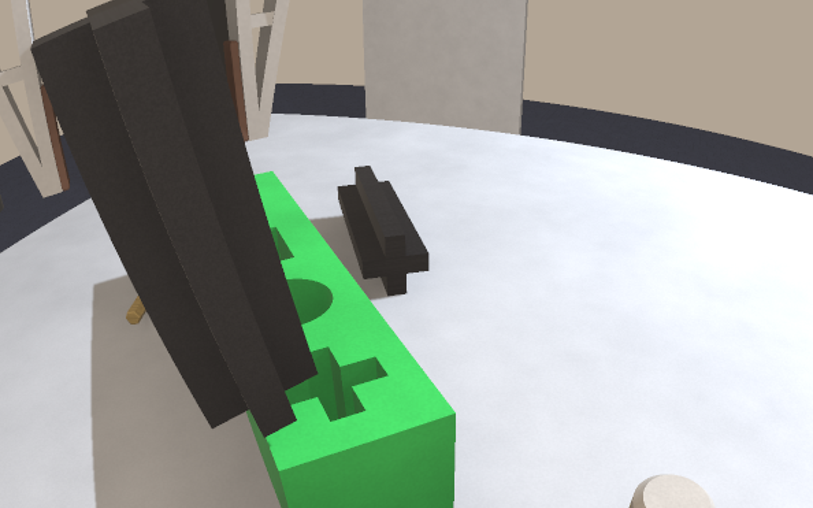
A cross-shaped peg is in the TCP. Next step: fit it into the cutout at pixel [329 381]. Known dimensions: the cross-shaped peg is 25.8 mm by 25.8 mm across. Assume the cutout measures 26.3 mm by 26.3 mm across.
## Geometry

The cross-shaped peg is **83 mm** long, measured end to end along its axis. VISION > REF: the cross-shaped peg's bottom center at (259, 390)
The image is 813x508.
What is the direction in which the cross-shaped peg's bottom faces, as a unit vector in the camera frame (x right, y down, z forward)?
[0.07, 0.67, 0.74]
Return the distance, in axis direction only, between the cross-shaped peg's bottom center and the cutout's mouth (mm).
5.1
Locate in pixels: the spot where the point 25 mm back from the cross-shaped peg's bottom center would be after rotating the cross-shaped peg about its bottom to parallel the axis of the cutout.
(237, 290)
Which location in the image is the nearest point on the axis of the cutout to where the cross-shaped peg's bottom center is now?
(326, 363)
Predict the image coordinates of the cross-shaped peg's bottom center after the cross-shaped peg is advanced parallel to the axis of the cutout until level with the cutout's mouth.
(263, 408)
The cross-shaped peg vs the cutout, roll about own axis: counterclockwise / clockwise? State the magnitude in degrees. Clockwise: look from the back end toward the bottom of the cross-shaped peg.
5.5° counterclockwise
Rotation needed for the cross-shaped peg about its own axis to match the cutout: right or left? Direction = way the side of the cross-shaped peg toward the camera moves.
Left
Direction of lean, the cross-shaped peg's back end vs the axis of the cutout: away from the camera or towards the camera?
Towards
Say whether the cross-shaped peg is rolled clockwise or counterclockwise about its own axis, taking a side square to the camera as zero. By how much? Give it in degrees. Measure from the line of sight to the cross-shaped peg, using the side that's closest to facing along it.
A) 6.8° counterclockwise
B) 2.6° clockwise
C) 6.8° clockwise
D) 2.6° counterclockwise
D
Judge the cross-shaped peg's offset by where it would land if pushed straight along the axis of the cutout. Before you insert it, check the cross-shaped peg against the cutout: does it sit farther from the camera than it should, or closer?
Closer
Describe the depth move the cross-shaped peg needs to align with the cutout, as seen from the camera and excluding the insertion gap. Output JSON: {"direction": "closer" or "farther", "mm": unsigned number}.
{"direction": "farther", "mm": 4.9}
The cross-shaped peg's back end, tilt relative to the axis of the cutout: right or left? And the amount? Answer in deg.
7.9° left
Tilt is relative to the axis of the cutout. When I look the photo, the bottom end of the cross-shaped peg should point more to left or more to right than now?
left
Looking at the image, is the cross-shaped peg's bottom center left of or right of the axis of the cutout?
Left
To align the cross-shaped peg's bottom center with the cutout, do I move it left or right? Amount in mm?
15.8 mm right
